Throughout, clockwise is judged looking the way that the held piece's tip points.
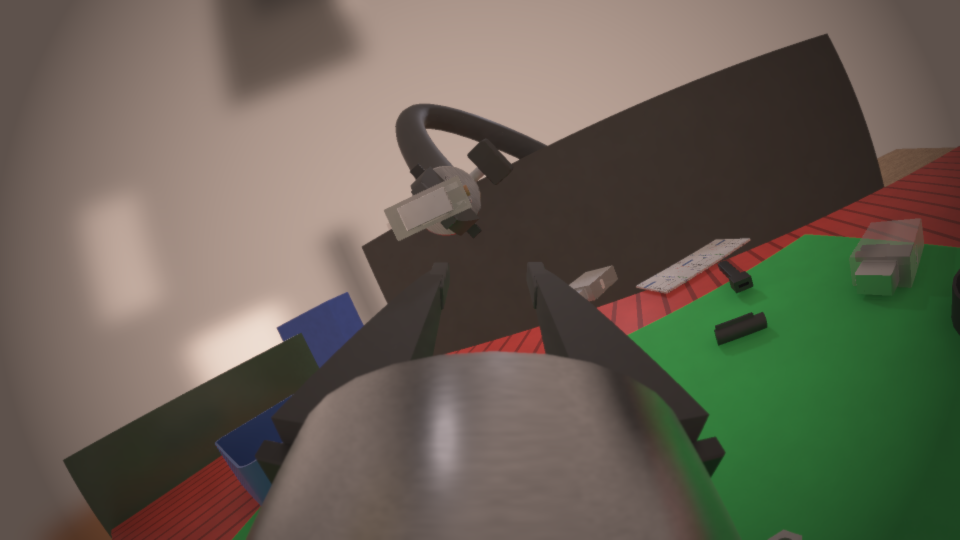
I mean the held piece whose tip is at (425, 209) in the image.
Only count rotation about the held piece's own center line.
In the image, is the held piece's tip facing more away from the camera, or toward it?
Toward
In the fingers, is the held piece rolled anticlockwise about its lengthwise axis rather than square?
Yes
